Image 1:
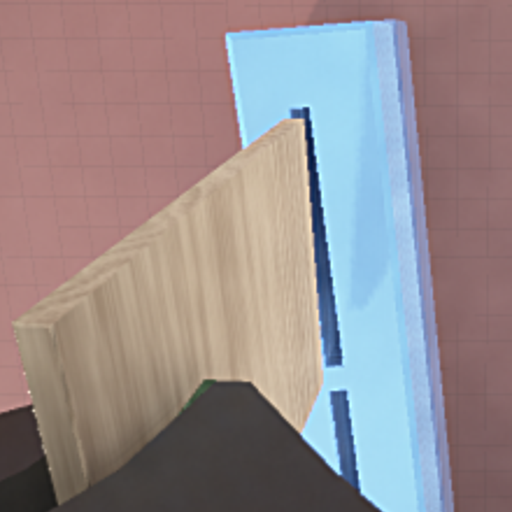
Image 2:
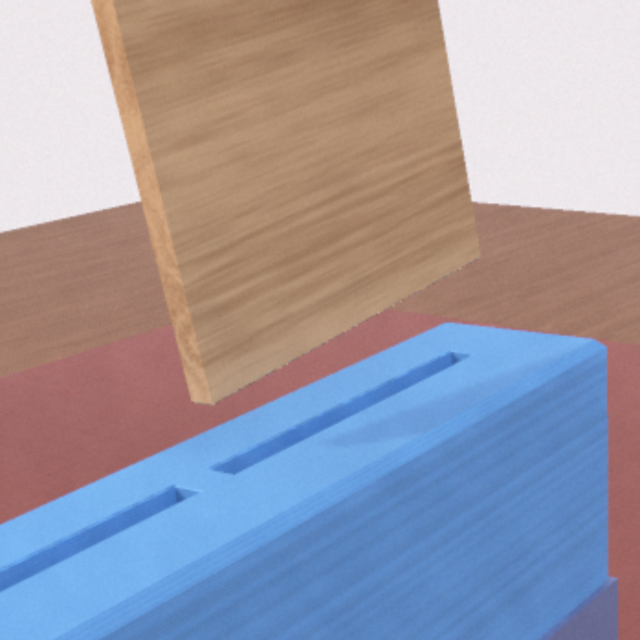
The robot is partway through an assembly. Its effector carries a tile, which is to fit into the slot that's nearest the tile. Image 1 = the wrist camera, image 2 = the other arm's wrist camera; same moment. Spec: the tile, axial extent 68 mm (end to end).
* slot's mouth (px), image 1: (317,242)
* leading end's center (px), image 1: (305,259)
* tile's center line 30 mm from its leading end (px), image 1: (246,349)
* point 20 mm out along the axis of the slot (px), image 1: (293,277)
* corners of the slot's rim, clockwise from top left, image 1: (289,108), (309,107), (343,365), (325,366)
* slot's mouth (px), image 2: (355,404)
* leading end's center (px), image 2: (350,323)
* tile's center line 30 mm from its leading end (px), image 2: (301,82)
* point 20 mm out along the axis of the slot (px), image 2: (345,249)
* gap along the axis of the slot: 10.7 mm
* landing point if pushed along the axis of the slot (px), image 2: (355,404)
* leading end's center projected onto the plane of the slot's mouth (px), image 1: (317,242)

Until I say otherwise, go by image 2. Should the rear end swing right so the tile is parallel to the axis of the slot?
yes

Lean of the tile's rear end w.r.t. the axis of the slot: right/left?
left

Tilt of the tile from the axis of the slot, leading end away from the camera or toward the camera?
away

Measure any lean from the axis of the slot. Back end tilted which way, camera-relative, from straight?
Toward the camera.

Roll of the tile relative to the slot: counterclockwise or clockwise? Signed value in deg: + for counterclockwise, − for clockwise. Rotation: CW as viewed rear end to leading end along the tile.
-5

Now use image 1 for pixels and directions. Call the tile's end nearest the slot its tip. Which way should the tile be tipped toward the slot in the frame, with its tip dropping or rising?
dropping

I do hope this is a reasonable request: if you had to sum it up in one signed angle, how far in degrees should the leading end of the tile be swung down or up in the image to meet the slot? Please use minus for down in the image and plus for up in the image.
-7°
